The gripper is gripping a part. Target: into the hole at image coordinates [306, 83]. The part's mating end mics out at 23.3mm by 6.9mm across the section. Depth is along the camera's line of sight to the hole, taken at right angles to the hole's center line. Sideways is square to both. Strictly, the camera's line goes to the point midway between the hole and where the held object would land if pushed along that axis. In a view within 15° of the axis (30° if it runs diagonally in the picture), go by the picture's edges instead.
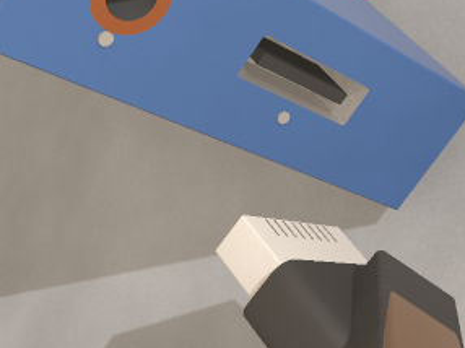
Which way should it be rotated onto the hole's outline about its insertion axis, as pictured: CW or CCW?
CW
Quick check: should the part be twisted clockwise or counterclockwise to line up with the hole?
clockwise
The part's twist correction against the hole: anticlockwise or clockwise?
The twist correction is clockwise.
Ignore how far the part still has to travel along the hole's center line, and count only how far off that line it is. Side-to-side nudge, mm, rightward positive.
18.0 mm
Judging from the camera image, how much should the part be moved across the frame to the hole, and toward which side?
18.0 mm toward the right
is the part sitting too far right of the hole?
no
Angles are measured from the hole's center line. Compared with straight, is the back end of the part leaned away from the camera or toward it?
Away from the camera
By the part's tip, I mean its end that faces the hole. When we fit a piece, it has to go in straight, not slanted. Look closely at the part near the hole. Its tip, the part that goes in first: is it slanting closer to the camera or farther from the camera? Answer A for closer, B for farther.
A
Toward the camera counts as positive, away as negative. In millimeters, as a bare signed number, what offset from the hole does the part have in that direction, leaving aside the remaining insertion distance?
-6.9
